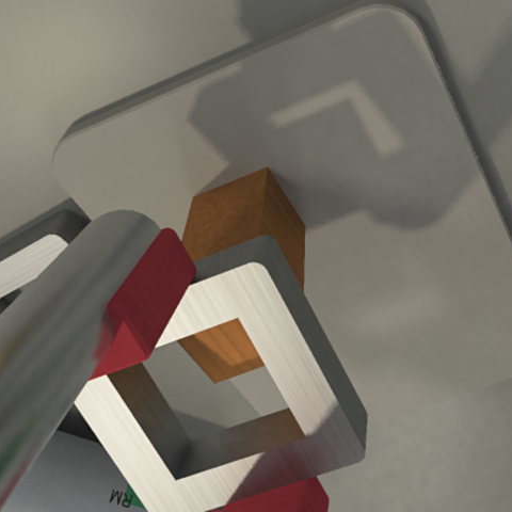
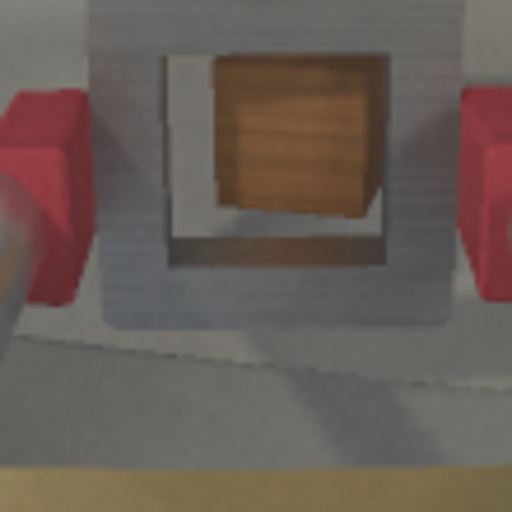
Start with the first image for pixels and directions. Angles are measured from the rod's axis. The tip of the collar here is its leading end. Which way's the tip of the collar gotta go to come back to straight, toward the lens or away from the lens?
Toward
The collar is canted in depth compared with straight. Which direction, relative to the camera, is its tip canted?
Away from the camera
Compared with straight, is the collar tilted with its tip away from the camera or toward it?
It's tilted with its tip away from the camera.
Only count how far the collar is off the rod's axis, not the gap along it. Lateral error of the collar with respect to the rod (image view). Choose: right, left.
Left
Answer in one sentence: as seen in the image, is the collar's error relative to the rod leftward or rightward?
Its error is leftward.
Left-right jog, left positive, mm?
-1.5 mm
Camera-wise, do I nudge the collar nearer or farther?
nearer
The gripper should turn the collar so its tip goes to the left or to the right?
So the tip goes to the left.
